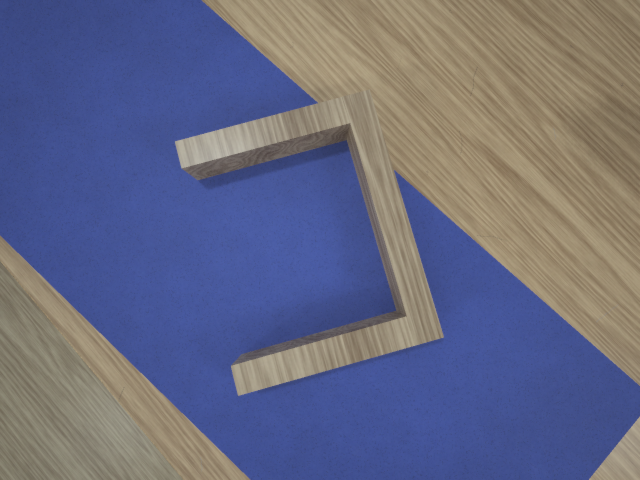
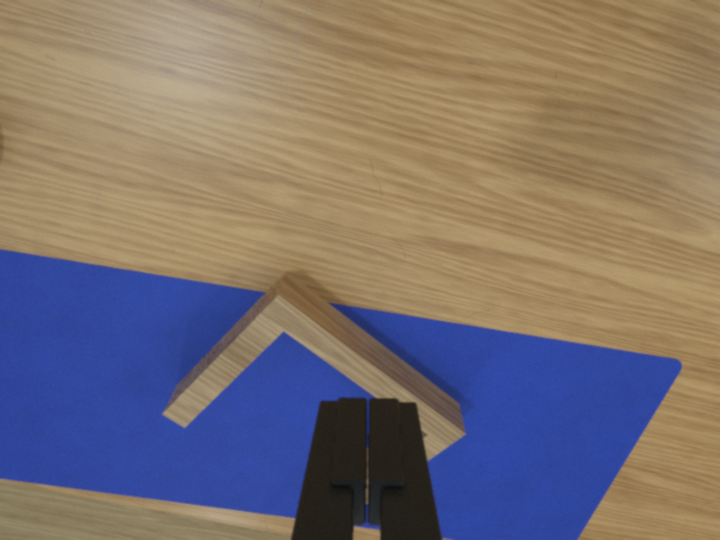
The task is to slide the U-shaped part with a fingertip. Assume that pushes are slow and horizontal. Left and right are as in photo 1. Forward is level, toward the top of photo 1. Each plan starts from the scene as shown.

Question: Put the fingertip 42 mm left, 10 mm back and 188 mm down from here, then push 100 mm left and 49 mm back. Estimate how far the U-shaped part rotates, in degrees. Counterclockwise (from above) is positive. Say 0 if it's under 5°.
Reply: 25

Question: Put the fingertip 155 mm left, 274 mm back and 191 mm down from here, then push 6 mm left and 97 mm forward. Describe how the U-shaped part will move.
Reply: It slides, and turns clockwise by about 15° (seen from above).

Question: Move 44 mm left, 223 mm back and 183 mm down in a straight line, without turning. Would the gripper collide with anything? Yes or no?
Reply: No

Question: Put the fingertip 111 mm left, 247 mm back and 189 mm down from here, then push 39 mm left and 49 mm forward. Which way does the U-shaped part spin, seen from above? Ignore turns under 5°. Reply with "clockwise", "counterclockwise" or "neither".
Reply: clockwise

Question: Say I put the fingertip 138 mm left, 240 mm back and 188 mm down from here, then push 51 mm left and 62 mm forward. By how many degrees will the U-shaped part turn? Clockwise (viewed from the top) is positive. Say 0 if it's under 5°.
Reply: 25

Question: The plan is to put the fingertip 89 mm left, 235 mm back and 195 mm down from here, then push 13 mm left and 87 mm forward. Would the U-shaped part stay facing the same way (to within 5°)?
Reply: Yes.

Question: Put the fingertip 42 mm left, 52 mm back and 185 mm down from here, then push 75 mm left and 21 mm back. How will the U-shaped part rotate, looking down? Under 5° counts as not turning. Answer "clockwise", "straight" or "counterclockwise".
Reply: counterclockwise

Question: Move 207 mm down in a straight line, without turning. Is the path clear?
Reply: No.

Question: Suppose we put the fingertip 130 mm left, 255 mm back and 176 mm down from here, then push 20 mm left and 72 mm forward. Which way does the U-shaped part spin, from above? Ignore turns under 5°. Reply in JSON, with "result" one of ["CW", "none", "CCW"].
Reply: {"result": "CW"}

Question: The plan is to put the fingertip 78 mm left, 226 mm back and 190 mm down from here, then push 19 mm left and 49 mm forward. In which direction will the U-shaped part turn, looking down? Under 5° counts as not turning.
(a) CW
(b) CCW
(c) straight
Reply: c

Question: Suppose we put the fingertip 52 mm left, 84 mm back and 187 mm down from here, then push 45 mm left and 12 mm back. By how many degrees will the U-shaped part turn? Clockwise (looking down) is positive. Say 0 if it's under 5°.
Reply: -14

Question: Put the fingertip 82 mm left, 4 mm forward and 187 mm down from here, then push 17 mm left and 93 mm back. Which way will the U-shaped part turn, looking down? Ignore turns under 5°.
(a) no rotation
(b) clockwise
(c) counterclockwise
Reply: a

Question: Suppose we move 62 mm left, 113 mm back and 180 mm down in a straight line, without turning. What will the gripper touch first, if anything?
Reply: The U-shaped part

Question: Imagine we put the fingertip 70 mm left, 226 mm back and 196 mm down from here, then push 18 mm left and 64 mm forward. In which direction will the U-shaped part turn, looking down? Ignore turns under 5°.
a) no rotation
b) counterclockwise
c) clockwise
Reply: a

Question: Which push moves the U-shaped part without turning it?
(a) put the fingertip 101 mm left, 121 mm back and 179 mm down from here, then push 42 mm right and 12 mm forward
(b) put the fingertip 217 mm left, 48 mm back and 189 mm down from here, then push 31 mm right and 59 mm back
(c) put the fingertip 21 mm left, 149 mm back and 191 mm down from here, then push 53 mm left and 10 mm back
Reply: (a)

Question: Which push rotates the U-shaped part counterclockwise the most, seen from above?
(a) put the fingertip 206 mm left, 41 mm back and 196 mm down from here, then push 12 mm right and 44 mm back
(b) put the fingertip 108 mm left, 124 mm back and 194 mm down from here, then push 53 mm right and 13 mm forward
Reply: (a)
